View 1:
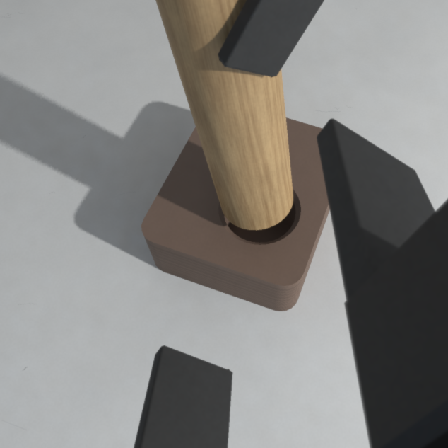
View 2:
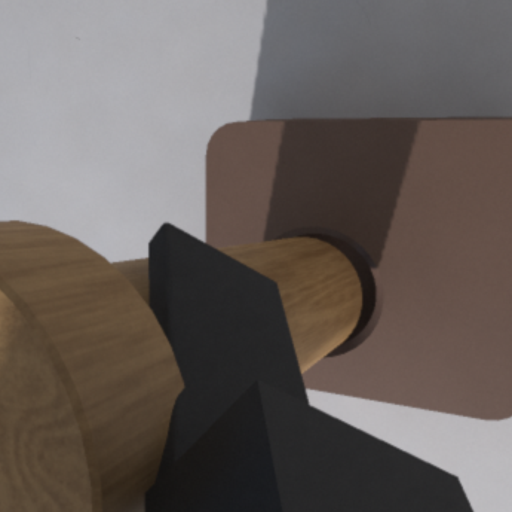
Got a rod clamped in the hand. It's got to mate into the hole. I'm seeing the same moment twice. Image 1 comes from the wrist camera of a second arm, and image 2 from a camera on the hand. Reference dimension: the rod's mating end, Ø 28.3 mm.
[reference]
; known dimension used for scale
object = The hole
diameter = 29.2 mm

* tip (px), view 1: (256, 199)
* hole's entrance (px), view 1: (259, 208)
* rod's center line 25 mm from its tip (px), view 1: (248, 156)
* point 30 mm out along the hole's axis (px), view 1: (260, 162)
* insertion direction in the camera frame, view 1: [-0.04, 0.47, 0.88]
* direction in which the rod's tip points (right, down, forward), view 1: [0.08, 0.51, 0.86]
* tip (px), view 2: (301, 297)
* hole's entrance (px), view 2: (313, 293)
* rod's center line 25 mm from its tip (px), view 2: (267, 311)
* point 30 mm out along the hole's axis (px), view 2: (274, 328)
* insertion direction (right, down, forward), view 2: [0.47, -0.26, 0.85]
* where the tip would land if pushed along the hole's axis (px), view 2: (309, 289)
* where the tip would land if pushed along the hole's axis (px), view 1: (256, 209)
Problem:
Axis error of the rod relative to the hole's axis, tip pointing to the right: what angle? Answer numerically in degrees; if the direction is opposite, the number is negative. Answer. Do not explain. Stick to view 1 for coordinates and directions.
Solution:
7
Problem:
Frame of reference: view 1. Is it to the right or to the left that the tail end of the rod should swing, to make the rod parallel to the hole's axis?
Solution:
right
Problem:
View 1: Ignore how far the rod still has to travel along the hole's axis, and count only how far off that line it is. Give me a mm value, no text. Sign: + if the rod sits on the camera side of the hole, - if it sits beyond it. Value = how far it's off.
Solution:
0.6
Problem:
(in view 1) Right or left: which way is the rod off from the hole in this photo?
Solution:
It's off to the left.
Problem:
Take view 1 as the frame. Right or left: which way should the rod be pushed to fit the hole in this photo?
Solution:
It should be pushed to the right.
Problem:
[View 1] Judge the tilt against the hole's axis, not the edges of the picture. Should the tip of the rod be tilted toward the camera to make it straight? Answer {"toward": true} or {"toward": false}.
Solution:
{"toward": false}
